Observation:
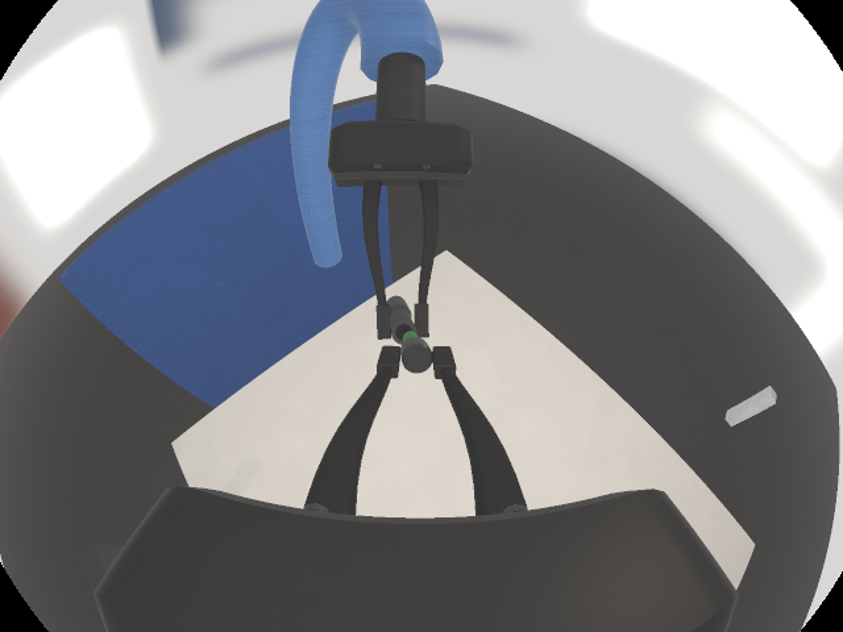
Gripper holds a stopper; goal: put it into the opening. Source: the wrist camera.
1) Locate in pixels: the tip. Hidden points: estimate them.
(410, 338)
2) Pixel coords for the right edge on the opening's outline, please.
(412, 332)
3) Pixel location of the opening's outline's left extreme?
(395, 332)
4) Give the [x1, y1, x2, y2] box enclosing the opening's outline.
[395, 324, 412, 340]
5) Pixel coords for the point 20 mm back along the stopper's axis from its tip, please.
(413, 347)
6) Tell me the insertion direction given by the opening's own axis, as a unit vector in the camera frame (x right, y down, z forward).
[-0.14, -0.20, 0.97]
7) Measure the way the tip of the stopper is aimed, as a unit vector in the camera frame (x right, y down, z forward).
[-0.14, -0.20, 0.97]
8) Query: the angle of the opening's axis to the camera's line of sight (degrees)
14
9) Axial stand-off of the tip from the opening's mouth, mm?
Can't tell exactly when looking along the axis: about 11 to 34 mm. A look from the side would help.
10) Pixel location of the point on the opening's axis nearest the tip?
(405, 338)
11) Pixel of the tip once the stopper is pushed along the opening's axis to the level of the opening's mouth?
(408, 332)
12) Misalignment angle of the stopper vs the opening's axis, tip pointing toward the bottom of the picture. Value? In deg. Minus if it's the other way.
0
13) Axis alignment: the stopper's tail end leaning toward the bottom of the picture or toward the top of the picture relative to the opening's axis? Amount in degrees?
0 degrees
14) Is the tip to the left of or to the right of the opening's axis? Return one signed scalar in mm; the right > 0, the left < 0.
2.9
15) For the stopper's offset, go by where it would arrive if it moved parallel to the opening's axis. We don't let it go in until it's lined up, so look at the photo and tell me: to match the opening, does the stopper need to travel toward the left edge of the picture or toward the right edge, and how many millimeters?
Toward the left edge, 2.9 mm
